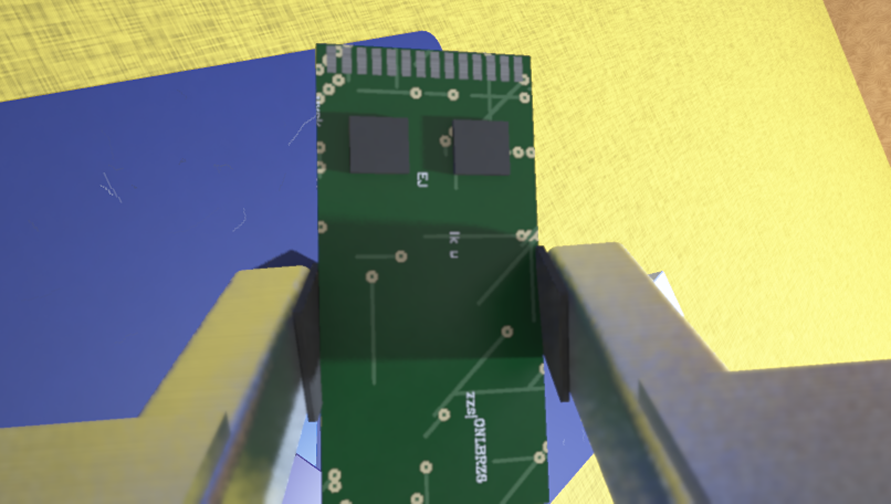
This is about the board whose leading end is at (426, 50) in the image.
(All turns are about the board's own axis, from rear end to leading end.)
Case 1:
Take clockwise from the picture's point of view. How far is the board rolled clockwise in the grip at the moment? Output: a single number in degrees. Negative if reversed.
+14

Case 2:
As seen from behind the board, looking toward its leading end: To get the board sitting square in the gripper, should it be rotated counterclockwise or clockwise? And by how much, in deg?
14° counterclockwise

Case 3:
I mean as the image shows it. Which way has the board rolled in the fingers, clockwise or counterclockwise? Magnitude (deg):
14° clockwise

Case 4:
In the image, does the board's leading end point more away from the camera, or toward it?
away
